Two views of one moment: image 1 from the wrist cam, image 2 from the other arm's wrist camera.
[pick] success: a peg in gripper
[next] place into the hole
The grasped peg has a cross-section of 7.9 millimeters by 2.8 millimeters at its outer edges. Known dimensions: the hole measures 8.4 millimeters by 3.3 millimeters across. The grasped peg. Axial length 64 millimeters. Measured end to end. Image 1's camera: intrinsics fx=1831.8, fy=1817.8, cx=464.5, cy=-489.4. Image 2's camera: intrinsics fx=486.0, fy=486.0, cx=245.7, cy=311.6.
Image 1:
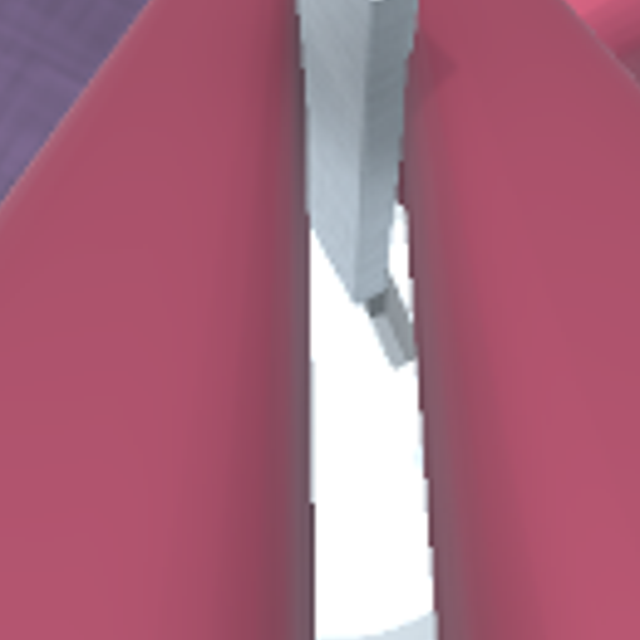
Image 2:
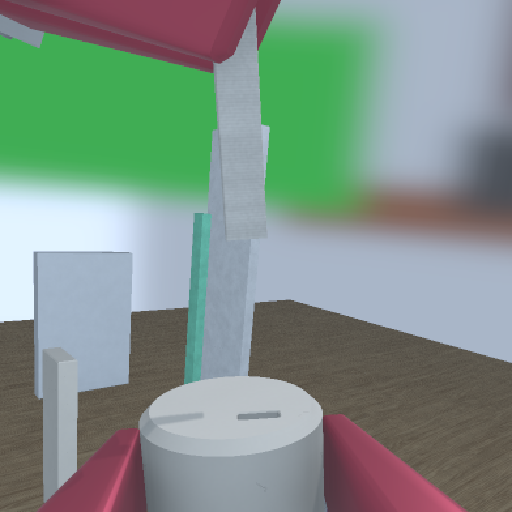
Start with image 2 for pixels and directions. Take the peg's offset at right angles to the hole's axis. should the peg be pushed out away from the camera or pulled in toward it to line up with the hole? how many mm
pulled in toward the camera, 5 mm

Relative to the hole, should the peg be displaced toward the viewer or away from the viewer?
Toward the viewer

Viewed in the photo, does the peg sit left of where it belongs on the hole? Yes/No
Yes

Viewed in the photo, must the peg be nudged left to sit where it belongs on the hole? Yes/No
No

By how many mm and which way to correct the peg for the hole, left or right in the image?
1 mm right
